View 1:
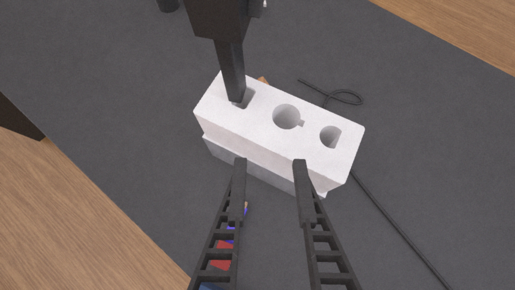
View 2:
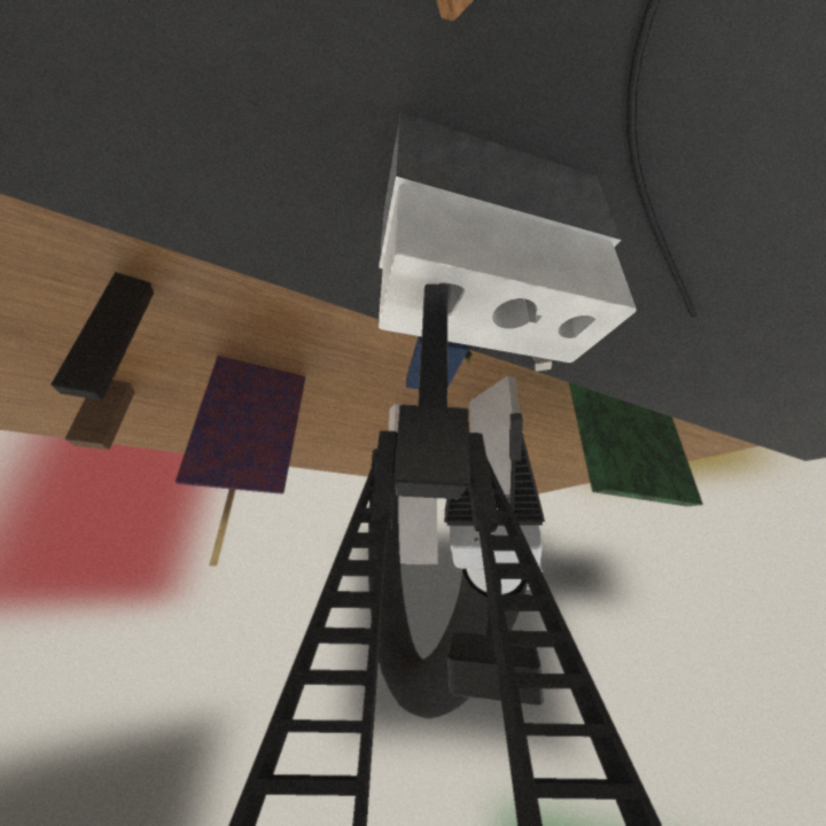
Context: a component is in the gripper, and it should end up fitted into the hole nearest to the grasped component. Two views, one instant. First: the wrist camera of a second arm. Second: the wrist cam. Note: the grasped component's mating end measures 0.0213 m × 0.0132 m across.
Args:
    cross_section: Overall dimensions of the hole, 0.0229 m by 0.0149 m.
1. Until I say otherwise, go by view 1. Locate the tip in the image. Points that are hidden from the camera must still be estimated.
(237, 93)
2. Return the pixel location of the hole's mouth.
(243, 96)
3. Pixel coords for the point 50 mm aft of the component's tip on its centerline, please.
(231, 55)
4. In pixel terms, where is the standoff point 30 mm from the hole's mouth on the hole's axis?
(241, 77)
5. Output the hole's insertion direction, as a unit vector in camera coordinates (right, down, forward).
[-0.01, 0.34, 0.94]
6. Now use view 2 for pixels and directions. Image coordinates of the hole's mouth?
(445, 300)
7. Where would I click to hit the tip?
(435, 297)
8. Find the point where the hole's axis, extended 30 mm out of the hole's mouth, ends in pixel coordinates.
(446, 342)
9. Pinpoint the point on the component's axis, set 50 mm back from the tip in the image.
(432, 370)
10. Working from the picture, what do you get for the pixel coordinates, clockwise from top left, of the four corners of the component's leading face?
(426, 283), (446, 284), (443, 310), (424, 309)
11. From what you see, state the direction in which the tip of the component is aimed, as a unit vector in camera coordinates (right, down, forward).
[0.05, -0.90, 0.43]
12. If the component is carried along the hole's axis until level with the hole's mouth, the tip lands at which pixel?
(435, 297)
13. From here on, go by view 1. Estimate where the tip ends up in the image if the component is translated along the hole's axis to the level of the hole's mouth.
(237, 93)
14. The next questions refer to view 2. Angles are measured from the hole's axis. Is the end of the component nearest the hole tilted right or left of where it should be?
right
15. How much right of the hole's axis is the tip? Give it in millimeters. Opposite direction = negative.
-6.0
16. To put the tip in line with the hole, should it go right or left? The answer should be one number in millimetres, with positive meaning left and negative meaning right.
-6.0
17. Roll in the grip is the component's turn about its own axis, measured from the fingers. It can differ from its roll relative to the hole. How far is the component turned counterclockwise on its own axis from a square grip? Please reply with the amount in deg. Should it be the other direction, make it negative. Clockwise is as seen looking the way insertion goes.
0
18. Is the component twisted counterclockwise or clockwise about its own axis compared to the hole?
counterclockwise
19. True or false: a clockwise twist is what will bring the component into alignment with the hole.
True
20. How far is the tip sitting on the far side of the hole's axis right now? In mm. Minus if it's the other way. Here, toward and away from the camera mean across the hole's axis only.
-2.9
